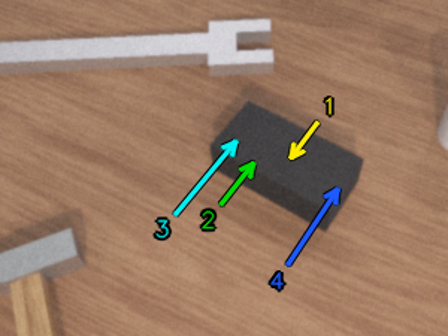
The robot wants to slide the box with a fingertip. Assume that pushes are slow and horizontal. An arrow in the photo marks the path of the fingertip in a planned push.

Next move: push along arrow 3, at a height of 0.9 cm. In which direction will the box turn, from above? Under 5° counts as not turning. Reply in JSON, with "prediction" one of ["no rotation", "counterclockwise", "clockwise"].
{"prediction": "clockwise"}
